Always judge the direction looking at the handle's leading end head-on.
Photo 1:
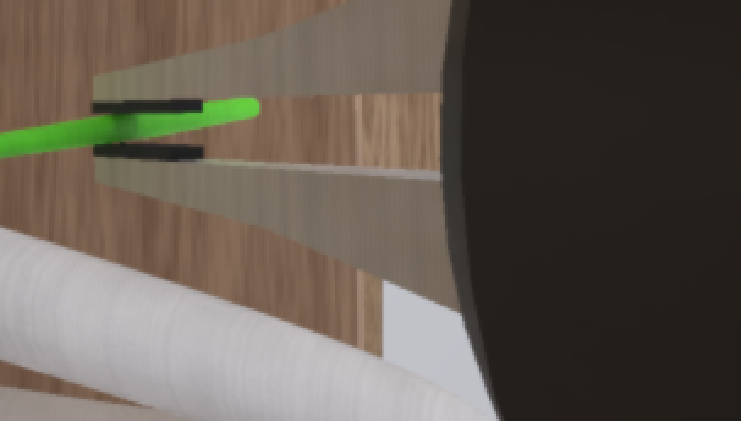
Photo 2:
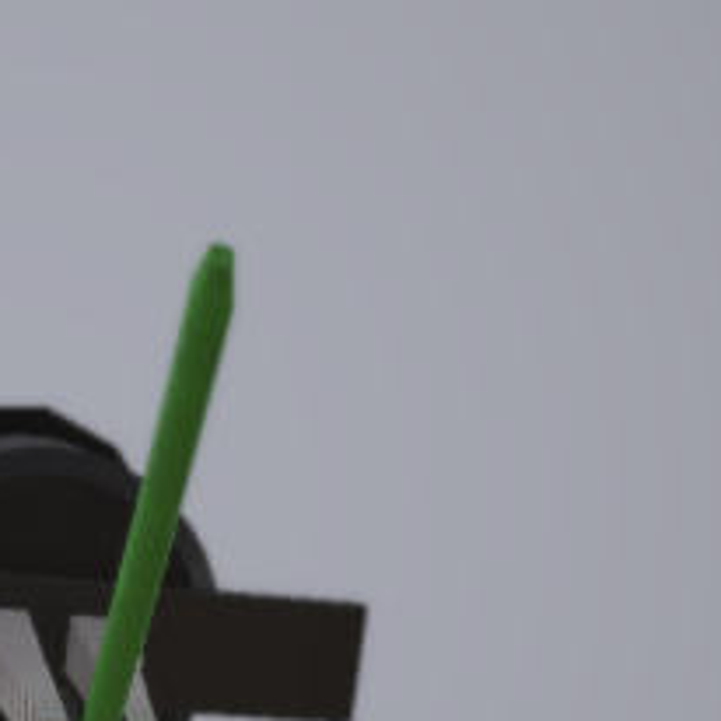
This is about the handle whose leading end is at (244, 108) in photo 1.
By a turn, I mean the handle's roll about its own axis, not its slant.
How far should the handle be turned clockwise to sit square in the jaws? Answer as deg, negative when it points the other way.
-6
